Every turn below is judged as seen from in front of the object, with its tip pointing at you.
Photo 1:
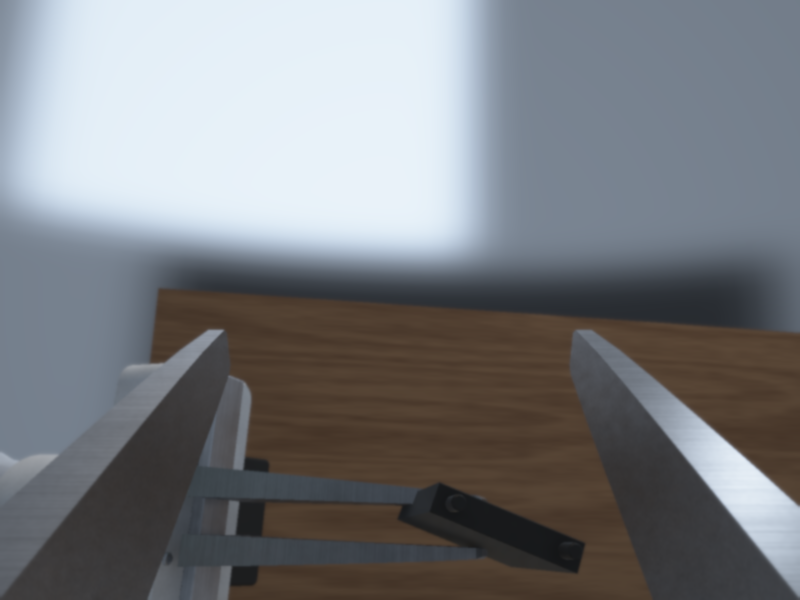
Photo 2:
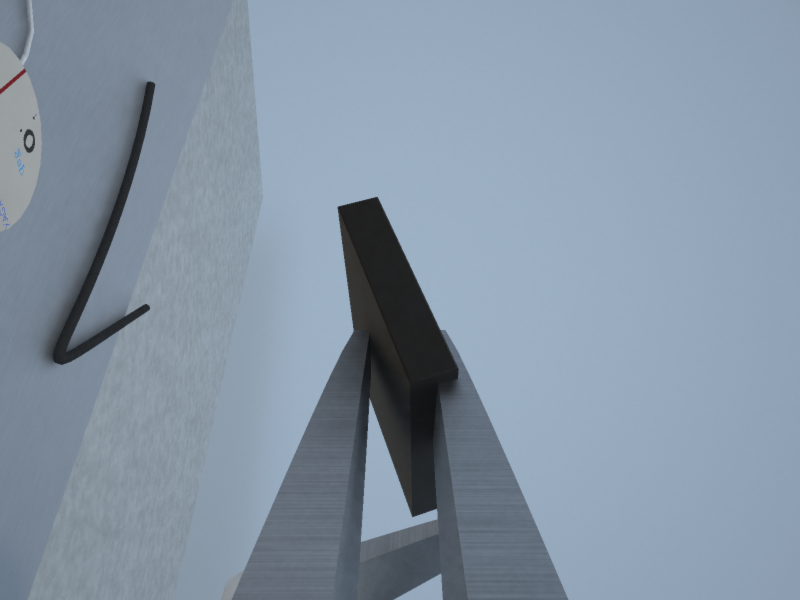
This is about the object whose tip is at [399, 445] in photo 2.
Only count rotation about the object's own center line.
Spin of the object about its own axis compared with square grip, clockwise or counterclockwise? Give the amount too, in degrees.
clockwise, 19°
